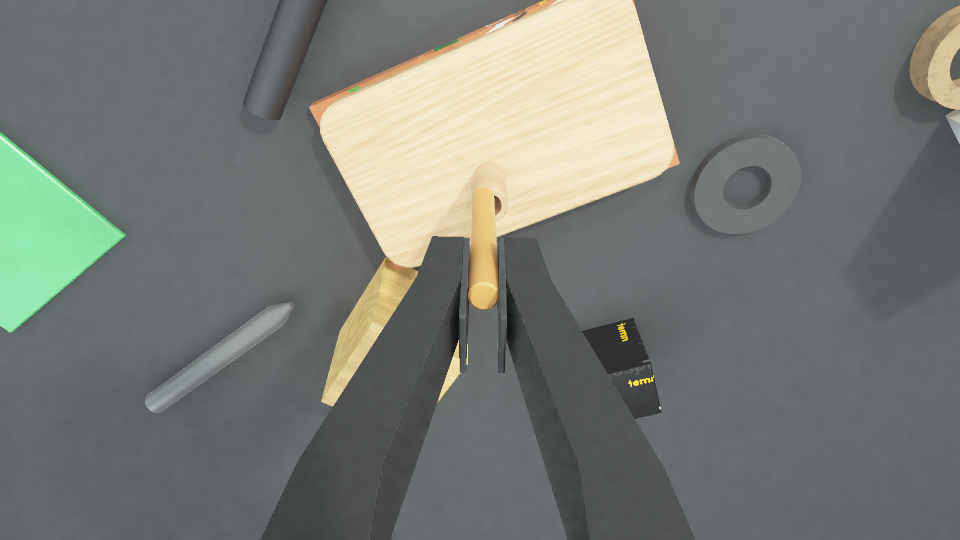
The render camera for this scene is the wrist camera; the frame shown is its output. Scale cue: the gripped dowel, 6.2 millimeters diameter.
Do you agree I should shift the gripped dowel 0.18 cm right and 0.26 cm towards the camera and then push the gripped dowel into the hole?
No. That move goes the wrong way. Swing the gripped dowel's tail end 3° away from the camera, pivoting on its leading end. Shift the gripped dowel 0.18 cm right and 0.26 cm away from the camera. Then guide it straight in.
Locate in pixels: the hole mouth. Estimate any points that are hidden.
(489, 205)
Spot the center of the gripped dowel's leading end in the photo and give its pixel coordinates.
(483, 197)
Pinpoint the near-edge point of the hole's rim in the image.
(489, 194)
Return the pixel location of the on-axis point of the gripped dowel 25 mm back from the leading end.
(483, 229)
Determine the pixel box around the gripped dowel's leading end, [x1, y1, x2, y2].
[474, 188, 492, 206]
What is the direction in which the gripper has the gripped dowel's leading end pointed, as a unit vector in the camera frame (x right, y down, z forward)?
[0.00, -0.42, 0.91]
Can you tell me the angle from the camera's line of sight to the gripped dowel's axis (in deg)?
18
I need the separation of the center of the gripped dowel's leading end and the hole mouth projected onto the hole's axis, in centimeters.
0.03
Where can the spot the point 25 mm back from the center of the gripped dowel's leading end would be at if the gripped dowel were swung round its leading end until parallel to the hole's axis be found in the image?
(482, 233)
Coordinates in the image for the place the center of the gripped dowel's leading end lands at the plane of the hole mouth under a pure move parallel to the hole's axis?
(483, 197)
